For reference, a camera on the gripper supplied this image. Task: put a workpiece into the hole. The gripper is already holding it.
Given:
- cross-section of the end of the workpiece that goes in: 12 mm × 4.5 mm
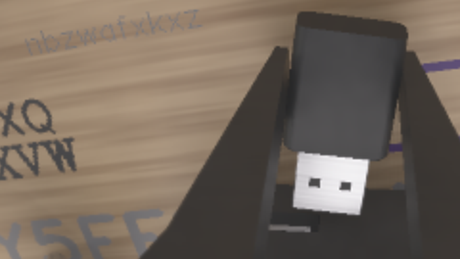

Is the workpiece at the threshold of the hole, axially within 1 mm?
no
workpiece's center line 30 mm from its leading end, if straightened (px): (333, 51)
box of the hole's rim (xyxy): [247, 210, 320, 232]
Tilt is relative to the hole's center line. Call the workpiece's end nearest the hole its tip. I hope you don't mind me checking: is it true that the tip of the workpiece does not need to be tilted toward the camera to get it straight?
Yes
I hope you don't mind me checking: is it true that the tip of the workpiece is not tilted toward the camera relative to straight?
No
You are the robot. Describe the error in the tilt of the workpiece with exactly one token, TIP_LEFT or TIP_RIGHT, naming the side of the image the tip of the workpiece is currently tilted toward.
TIP_LEFT
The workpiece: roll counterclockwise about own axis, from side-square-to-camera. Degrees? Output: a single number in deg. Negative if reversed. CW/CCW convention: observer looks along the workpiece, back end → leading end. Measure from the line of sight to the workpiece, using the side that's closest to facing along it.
2.9
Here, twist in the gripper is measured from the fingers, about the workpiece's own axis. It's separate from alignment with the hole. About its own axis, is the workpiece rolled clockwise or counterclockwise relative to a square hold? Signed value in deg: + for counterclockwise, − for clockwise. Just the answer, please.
0.3
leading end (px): (326, 205)
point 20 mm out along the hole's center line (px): (284, 126)
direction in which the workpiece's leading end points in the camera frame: [-0.12, 0.89, 0.45]
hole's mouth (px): (284, 221)
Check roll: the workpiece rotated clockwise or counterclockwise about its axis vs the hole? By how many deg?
0.0 degrees
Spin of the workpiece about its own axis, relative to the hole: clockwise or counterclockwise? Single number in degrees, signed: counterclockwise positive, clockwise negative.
0.0
